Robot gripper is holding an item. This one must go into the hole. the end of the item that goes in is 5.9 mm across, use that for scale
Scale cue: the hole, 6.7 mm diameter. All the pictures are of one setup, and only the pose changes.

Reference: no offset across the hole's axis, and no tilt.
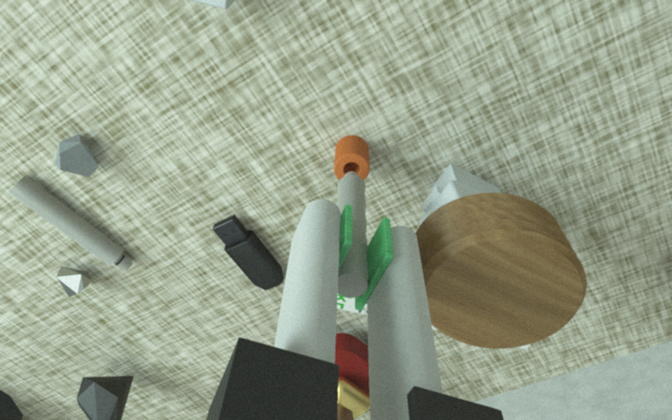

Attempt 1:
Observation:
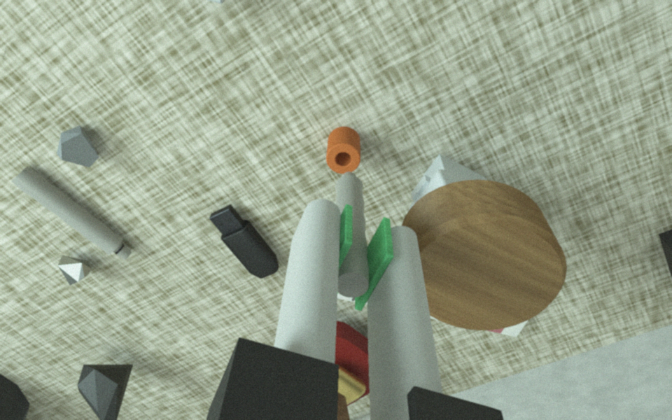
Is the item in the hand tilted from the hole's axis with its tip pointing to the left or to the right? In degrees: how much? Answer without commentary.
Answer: Left, 1 degree
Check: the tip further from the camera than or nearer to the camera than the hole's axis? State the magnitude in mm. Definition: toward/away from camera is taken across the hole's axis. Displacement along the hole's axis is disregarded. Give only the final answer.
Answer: 0 mm
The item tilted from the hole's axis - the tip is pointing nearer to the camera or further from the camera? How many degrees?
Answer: 0 degrees
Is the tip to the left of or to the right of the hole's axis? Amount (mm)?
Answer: Right, 3 mm

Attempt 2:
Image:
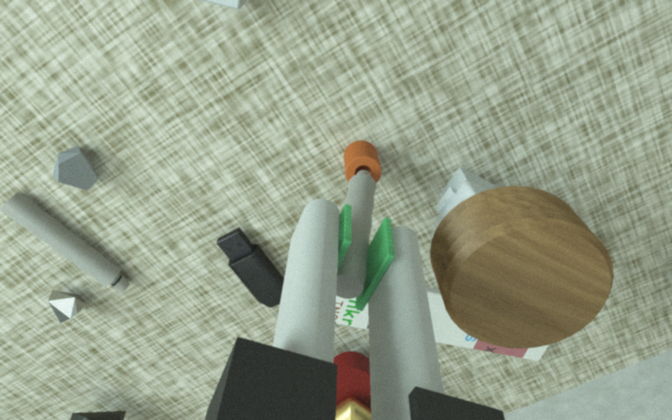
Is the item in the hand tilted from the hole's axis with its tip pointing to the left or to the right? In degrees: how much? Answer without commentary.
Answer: Right, 10 degrees
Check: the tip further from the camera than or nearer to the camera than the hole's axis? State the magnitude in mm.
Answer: 0 mm
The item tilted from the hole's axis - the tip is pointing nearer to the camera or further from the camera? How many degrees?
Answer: Nearer, 4 degrees
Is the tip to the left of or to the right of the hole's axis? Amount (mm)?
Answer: 0 mm

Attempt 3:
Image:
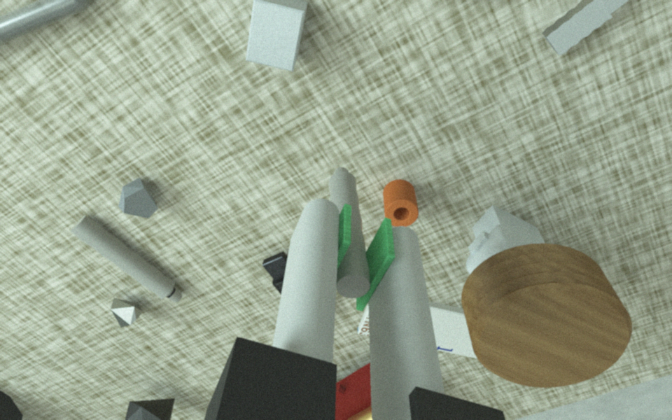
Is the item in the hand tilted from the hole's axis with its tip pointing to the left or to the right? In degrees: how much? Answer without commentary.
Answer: Left, 4 degrees
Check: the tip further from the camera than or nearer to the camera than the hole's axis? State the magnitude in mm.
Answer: Nearer, 26 mm
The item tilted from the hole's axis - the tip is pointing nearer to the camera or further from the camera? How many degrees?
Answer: Nearer, 3 degrees
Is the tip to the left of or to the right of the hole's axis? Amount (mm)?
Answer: Left, 24 mm

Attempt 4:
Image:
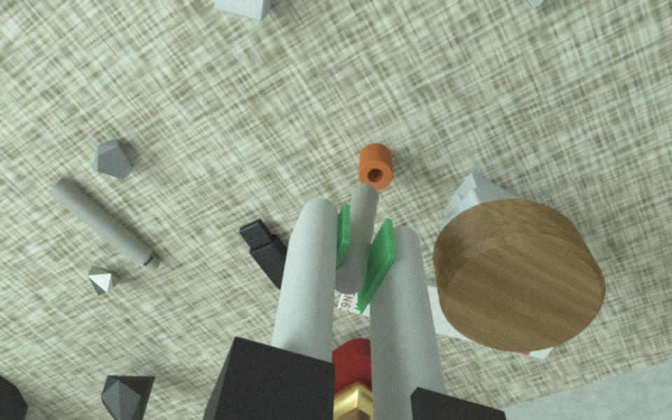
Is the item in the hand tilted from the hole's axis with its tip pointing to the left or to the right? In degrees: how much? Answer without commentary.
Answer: Right, 5 degrees
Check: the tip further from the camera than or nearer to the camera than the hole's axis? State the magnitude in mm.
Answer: 0 mm
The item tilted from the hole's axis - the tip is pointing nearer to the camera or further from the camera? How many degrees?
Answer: Further, 5 degrees
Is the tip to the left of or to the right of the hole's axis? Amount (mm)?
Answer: Left, 3 mm

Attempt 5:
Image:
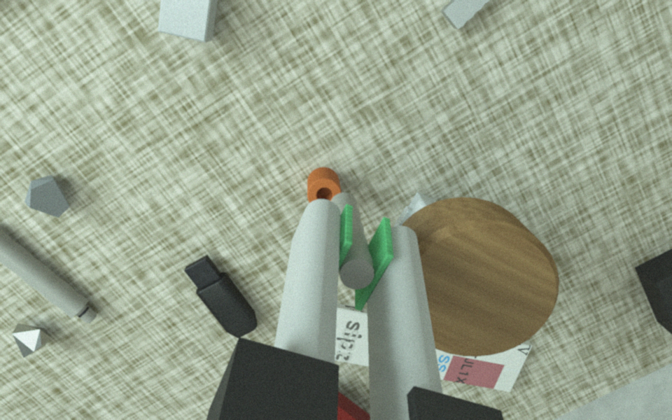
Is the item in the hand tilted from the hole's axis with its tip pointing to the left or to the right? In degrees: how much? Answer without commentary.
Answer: 0 degrees
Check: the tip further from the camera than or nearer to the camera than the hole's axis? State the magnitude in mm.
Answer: Nearer, 1 mm
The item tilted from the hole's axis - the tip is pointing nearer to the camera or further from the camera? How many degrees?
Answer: 0 degrees
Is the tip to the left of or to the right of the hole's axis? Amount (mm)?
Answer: Right, 7 mm

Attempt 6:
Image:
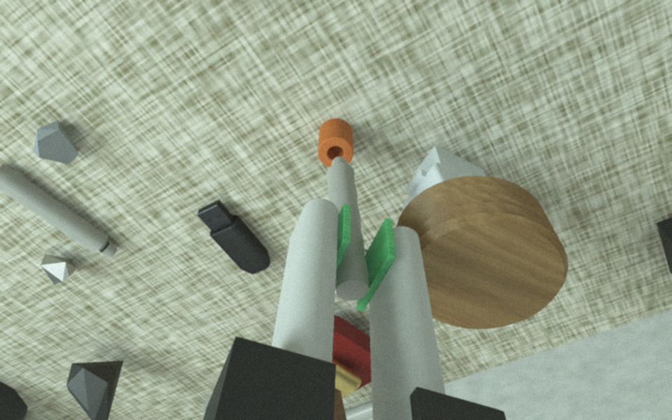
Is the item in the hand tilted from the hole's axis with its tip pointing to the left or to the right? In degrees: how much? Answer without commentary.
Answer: Left, 4 degrees
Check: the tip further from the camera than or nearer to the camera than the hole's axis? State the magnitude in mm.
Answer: Nearer, 1 mm
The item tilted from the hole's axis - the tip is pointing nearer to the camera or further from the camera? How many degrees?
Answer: Nearer, 6 degrees
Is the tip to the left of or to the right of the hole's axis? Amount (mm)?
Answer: Right, 1 mm
